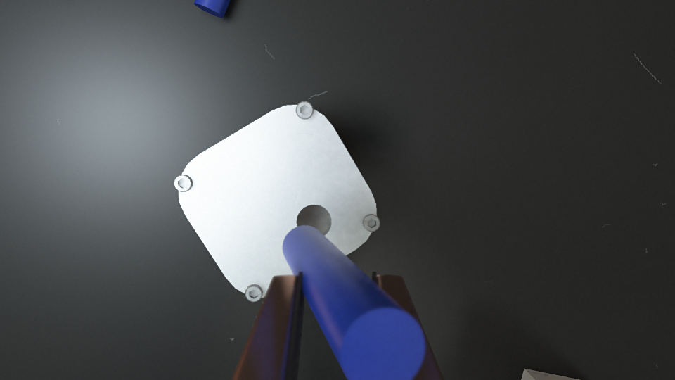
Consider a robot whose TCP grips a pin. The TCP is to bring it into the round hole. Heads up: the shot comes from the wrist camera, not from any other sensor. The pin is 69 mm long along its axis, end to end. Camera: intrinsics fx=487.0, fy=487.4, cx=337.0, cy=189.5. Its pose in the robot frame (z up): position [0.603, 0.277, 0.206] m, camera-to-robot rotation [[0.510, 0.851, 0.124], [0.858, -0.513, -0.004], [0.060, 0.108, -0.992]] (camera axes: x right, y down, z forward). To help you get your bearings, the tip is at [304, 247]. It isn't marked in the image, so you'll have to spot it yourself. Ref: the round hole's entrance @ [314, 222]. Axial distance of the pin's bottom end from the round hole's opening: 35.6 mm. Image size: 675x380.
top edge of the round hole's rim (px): [313, 204]
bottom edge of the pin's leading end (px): [304, 268]
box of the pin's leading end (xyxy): [282, 225, 325, 268]
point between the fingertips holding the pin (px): [337, 289]
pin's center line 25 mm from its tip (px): [321, 269]
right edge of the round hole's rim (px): [331, 221]
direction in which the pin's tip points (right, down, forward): [-0.22, -0.09, 0.97]
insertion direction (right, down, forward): [-0.06, -0.11, 0.99]
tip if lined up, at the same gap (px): [315, 244]
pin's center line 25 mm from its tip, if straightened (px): [303, 272]
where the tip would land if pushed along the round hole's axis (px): [304, 223]
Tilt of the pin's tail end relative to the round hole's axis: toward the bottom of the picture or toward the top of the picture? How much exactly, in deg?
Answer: up, 1 degree
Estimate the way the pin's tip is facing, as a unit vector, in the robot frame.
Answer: [-0.07, -0.15, -0.99]
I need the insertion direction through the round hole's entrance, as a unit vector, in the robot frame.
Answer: [0.00, 0.00, -1.00]
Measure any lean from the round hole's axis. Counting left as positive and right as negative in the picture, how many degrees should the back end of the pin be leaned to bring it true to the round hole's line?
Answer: 9°
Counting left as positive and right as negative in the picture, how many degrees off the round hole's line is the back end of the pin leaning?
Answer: -9°
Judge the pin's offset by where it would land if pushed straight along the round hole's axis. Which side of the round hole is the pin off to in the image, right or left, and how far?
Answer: Left, 3 mm
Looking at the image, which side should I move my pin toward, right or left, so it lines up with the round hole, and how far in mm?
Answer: Right, 3 mm
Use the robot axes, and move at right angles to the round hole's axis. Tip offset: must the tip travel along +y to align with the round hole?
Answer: yes
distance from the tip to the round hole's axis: 3 mm
